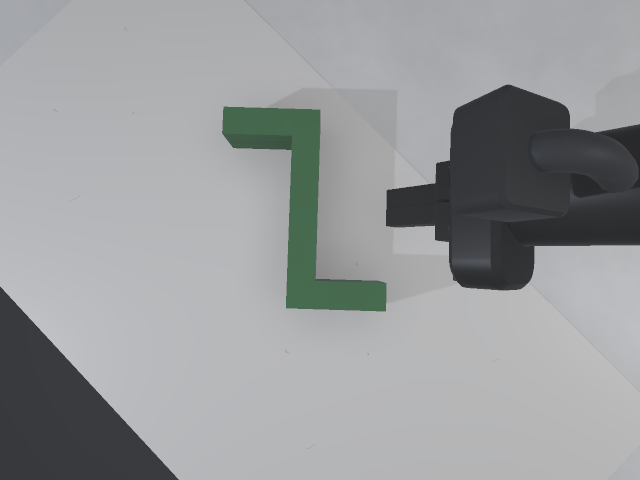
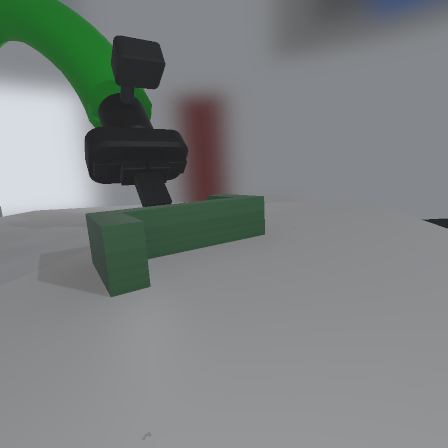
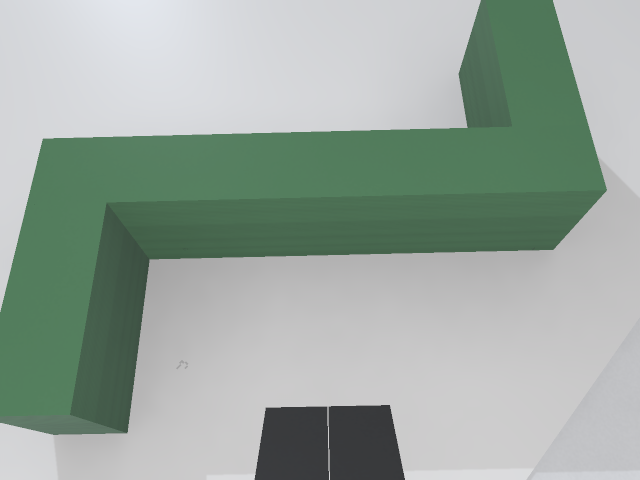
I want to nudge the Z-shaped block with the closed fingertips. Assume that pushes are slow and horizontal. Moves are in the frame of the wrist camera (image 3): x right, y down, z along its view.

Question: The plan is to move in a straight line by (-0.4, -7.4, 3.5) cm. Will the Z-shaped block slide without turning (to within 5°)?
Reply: Yes.

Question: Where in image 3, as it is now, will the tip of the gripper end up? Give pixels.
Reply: (313, 112)

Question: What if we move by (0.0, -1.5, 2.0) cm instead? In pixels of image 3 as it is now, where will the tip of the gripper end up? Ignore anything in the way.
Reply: (327, 337)
